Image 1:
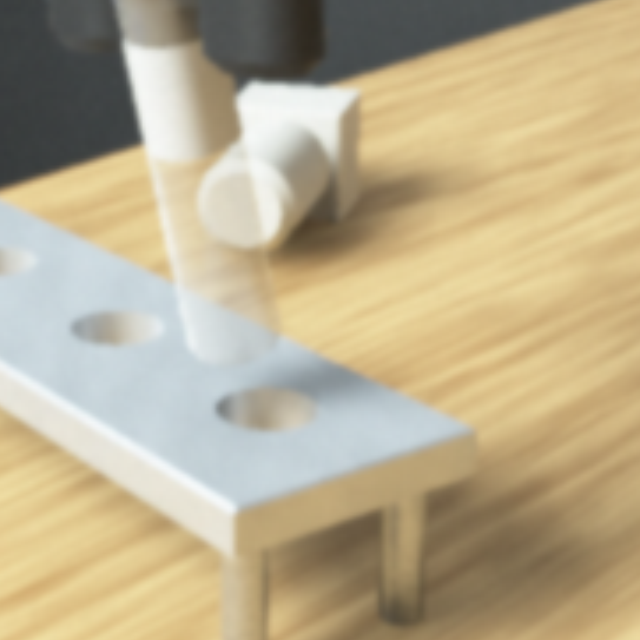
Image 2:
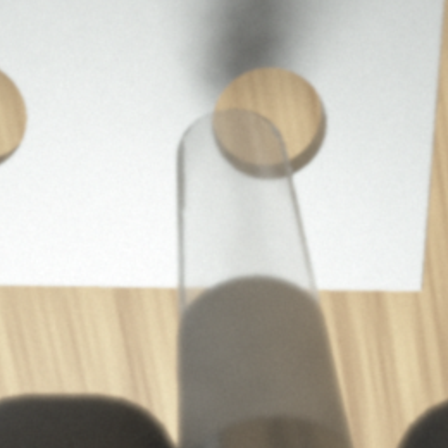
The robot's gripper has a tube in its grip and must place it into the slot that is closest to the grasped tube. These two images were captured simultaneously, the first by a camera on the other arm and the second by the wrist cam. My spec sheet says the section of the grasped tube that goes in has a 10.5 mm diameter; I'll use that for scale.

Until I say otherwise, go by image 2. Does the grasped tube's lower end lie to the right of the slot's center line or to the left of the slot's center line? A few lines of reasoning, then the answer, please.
Tip at x=231, y=153, slot at x=269, y=124
Gap along the axis ≈ 7.0 mm
Pushed straight in, it lands at x=229, y=134
Its miss has a component of 40.8 px left
Scale that way ≈ 9.84 px/mm
Offset = 40.8 / 9.84 = 4.1 mm
=> left
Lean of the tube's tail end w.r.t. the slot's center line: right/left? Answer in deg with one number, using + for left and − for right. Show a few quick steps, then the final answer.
Tip at x=231, y=153
30 mm back along its center line: x=256, y=373
If it were straight, that would be at x=245, y=279
The difference has a component of 11.5 px right
At about 15.17 px/mm, that's 11.5 / 15.17 = 0.8 mm
Its tail end leans asin(0.8 / 30) = 2° that way, so its tip points left
=> -2
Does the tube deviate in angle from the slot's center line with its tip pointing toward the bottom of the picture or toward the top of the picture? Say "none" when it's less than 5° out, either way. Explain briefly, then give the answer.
Tip at x=231, y=153
30 mm back along its center line: x=256, y=373
If it were straight, that would be at x=245, y=279
The difference has a component of 99.7 px toward the bottom of the picture
At about 14.09 px/mm, that's 99.7 / 14.09 = 7.1 mm
Its tail end leans asin(7.1 / 30) = 14° that way, so its tip points toward the top of the picture
=> up
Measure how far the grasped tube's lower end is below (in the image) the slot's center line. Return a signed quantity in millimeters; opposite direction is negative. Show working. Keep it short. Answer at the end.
Tip at x=231, y=153, slot at x=269, y=124
Gap along the axis ≈ 7.0 mm
Pushed straight in, it lands at x=229, y=134
Its miss has a component of 9.6 px toward the bottom of the picture
Scale that way ≈ 9.55 px/mm
Offset = 9.6 / 9.55 = 1.0 mm
=> 1.0
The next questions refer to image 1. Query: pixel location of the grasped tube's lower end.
x=236, y=342
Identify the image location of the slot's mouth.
x=267, y=408
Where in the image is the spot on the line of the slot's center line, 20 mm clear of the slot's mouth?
x=267, y=241
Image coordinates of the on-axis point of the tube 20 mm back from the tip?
x=205, y=188
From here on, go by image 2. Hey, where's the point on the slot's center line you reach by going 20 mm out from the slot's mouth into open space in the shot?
x=286, y=184
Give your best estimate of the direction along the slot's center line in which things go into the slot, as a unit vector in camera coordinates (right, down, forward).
[-0.06, -0.21, 0.98]
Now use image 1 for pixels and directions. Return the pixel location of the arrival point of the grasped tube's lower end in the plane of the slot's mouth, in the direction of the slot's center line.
x=236, y=399
